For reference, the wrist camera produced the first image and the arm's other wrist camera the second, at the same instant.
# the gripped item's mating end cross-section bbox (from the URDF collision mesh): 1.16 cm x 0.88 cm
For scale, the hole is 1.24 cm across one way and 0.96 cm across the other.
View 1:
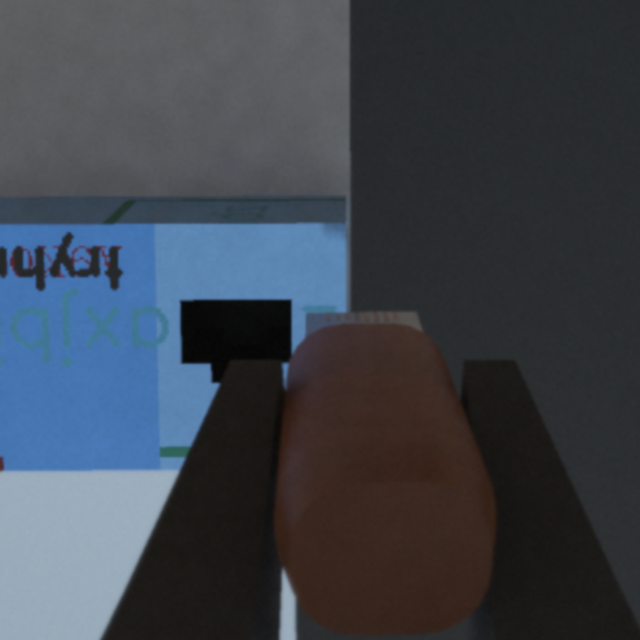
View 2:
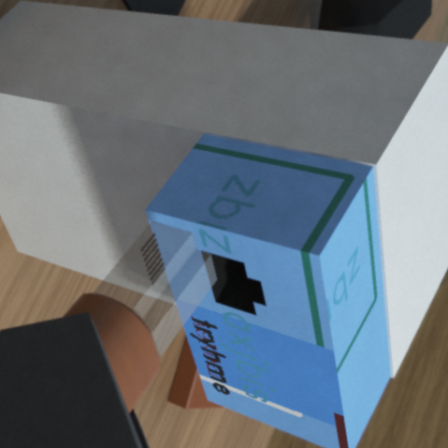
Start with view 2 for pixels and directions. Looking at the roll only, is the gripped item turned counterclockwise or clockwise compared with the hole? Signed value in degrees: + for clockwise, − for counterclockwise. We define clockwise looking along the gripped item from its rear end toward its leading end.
0
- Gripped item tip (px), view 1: [361, 342]
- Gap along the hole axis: 7.6 mm
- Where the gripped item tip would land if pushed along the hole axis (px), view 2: [207, 218]

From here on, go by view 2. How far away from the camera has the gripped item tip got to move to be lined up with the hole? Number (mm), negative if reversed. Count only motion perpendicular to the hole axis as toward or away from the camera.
11.3

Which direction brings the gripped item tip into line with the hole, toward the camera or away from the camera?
Away
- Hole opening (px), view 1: [236, 331]
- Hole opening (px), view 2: [229, 283]
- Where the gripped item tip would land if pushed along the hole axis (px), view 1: [360, 323]
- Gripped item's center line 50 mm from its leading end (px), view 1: [387, 537]
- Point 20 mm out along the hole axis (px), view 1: [217, 388]
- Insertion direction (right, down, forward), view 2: [0.56, -0.67, 0.49]
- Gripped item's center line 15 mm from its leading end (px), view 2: [121, 331]
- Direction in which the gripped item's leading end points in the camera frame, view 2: [0.59, -0.65, 0.49]

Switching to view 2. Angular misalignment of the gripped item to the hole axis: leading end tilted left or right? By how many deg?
Right, 2 degrees

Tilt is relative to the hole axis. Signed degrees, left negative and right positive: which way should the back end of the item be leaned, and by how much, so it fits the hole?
+2°
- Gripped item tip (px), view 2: [181, 255]

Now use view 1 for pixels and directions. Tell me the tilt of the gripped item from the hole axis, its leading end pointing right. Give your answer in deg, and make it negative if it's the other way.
-1
